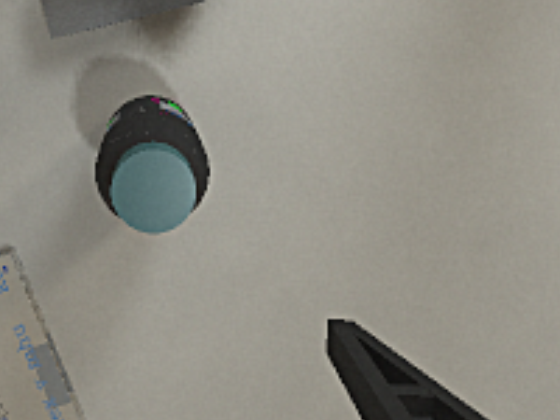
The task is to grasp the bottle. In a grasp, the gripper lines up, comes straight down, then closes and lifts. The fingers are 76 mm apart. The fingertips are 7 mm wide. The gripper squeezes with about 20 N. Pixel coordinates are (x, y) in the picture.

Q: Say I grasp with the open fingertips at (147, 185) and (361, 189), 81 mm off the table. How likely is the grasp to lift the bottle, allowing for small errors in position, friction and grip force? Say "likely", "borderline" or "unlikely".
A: unlikely
